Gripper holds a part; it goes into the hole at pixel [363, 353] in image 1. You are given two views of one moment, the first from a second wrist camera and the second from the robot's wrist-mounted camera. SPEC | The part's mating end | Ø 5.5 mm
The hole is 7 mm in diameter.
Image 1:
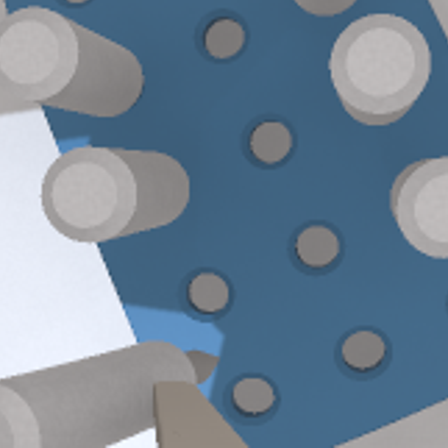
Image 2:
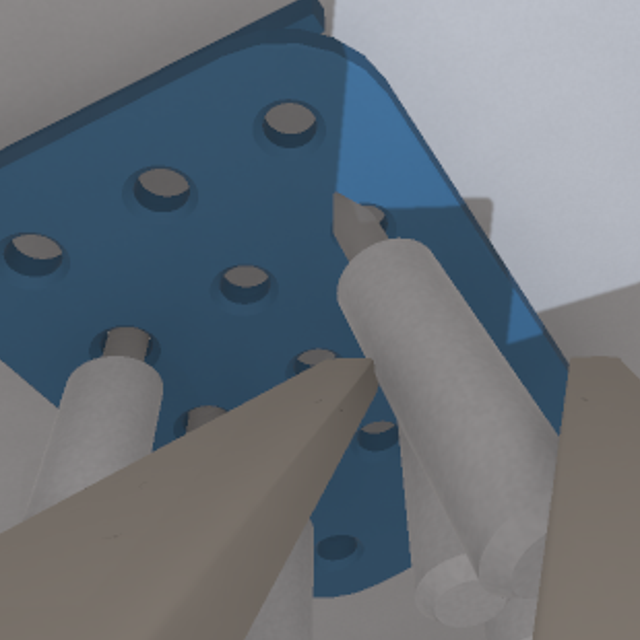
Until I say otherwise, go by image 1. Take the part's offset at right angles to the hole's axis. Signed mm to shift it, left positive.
-22.9 mm

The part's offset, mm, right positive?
-22.9 mm

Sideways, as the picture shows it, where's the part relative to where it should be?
Too far left

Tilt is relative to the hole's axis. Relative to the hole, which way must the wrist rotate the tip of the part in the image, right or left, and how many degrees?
Left, 15 degrees

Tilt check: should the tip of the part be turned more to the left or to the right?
left

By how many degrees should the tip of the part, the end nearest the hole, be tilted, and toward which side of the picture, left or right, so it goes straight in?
15° to the left
